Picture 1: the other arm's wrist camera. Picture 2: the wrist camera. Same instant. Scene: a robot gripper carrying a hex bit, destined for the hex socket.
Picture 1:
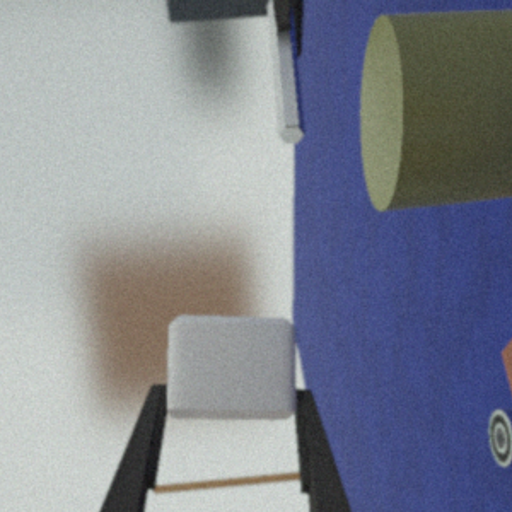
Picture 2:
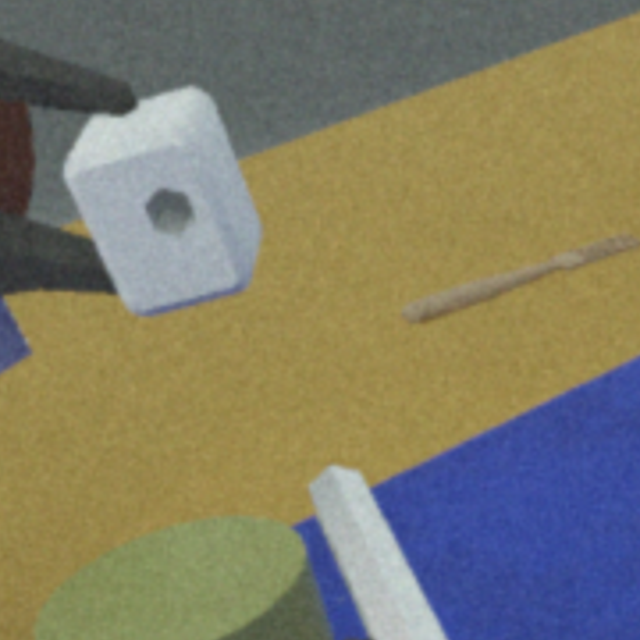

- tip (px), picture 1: [291, 135]
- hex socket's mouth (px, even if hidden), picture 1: [222, 329]
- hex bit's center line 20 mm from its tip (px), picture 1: [287, 89]
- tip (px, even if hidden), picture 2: [336, 490]
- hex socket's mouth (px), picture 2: [170, 212]
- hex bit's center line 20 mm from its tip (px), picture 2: [366, 554]
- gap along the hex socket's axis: 70 mm
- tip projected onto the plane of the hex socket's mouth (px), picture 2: [356, 285]
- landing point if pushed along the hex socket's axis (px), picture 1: [291, 351]
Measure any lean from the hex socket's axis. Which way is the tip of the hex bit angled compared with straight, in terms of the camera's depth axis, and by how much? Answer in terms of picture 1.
Toward the camera, 16°
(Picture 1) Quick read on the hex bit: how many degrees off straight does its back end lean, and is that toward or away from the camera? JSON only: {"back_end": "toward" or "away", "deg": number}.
{"back_end": "away", "deg": 16}
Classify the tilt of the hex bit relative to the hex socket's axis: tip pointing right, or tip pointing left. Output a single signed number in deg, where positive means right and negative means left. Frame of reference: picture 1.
3
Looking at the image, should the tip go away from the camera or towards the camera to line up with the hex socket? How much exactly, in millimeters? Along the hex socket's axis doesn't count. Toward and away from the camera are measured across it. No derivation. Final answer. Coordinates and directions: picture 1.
28 mm towards
